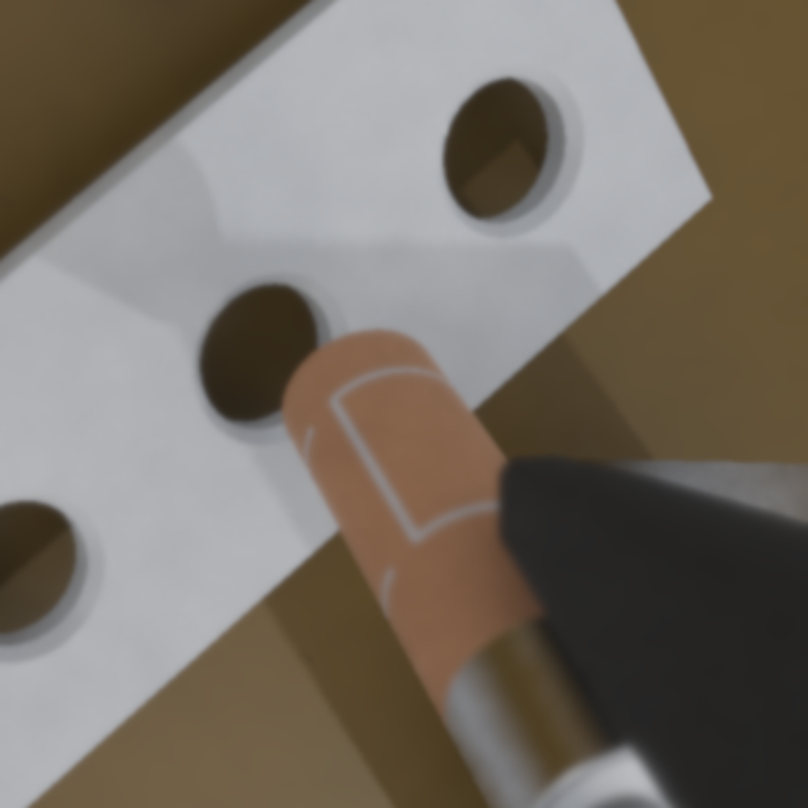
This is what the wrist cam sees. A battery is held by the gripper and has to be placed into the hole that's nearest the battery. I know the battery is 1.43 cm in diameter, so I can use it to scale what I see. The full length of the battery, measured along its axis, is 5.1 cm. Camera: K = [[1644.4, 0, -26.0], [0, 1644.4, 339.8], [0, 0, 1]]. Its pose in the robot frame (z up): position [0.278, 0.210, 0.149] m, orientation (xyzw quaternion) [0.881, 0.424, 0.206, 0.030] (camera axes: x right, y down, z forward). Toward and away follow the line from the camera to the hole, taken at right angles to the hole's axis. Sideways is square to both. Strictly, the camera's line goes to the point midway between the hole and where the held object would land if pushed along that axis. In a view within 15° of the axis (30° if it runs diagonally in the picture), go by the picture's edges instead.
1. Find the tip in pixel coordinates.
[358, 395]
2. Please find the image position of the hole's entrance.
[273, 360]
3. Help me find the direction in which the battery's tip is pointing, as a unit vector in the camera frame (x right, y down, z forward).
[-0.15, -0.52, 0.84]
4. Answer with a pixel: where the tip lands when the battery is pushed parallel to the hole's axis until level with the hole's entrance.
[281, 359]
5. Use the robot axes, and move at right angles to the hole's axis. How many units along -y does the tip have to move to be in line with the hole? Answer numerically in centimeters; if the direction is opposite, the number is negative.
0.1
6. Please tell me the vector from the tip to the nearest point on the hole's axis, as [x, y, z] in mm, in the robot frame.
[-0.5, -0.8, 0.0]
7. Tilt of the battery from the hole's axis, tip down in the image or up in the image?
up
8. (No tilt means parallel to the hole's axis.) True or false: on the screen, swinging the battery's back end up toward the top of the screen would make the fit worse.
False
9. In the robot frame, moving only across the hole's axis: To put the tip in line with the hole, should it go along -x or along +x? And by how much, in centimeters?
0.1 cm -x
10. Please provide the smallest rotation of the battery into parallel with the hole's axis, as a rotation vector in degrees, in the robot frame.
[-19, -8, 0]
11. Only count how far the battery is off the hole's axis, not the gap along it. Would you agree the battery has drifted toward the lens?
No
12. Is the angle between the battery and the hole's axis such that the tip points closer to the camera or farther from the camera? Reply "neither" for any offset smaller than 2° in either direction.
neither
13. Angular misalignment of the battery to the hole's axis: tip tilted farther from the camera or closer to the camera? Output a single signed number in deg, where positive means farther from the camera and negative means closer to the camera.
1.2
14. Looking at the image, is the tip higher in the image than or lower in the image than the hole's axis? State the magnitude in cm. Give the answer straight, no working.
0.0 cm
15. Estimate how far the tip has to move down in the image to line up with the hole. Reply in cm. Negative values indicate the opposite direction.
0.0
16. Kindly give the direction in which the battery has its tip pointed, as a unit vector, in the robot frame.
[-0.14, 0.32, -0.94]
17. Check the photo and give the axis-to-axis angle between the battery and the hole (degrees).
20.7
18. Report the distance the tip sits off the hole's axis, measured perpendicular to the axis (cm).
0.1
